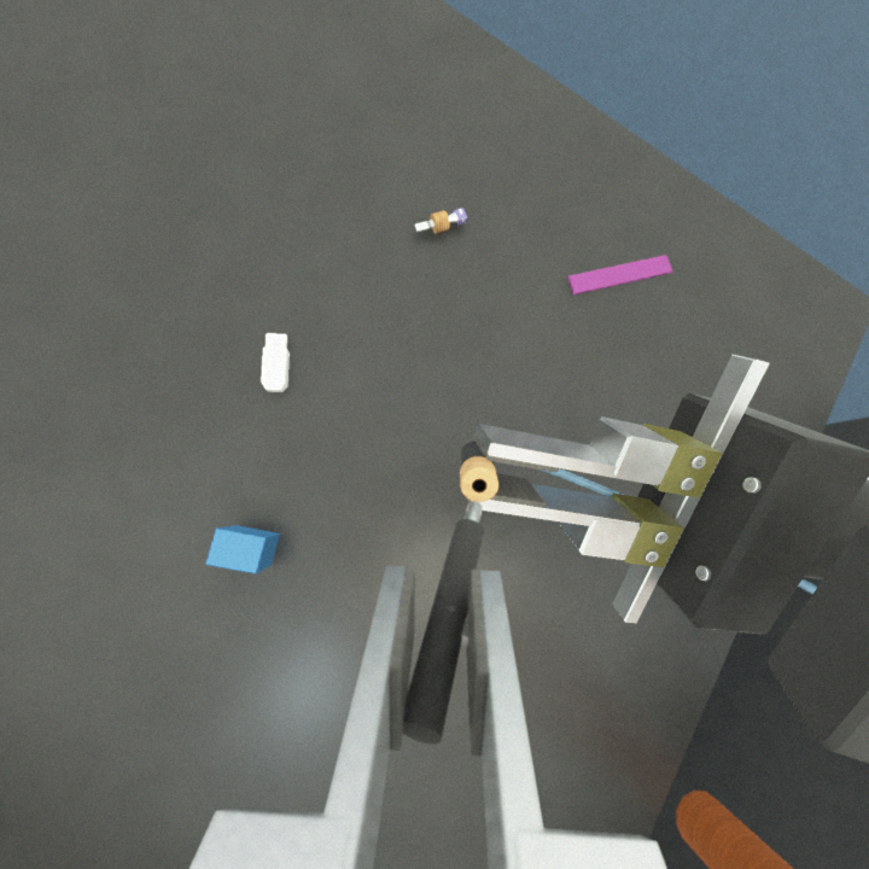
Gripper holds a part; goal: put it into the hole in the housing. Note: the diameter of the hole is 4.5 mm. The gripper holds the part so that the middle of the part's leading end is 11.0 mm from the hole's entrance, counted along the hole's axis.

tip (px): (475, 506)
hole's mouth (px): (479, 485)
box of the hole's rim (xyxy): [471, 478, 487, 492]
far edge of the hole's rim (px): (480, 492)
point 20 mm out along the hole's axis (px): (484, 521)
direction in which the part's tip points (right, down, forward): [0.25, -0.57, 0.78]
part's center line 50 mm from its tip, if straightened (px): (490, 663)
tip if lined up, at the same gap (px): (481, 503)
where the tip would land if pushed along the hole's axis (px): (473, 488)
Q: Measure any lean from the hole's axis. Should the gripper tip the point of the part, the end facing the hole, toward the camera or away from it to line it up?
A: Away from it
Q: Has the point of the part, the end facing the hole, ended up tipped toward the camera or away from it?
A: Toward the camera
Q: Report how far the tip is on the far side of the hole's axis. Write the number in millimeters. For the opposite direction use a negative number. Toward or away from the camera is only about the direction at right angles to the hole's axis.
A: 0.5
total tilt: 21.0°
